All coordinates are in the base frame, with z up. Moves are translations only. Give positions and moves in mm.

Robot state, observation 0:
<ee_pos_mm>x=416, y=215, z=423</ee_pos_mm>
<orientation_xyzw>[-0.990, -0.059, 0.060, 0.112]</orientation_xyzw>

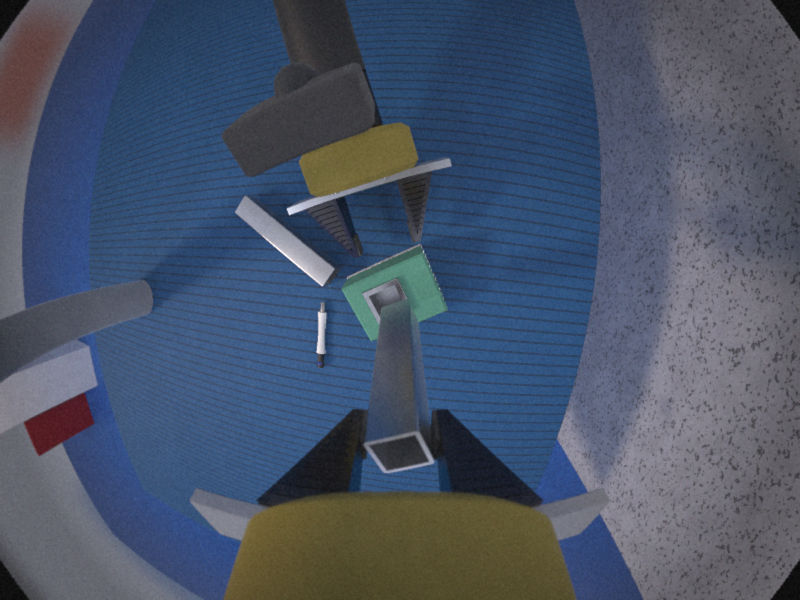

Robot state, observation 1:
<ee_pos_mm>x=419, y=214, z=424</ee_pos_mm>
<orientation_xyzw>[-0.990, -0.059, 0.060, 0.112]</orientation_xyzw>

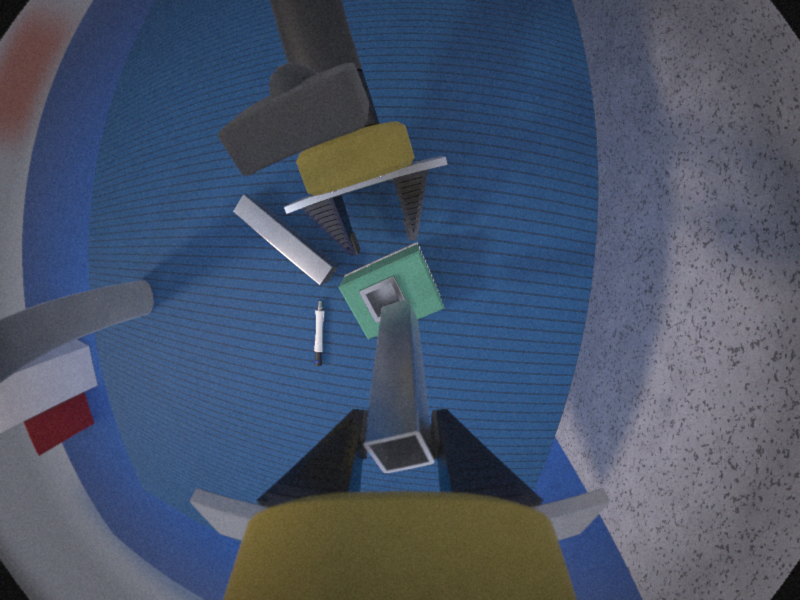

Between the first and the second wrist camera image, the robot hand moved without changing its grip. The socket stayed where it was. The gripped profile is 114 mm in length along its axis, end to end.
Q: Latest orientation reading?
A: [-0.990, -0.059, 0.060, 0.112]
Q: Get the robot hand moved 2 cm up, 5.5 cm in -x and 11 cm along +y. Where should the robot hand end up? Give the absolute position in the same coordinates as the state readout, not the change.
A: x=364, y=324, z=444
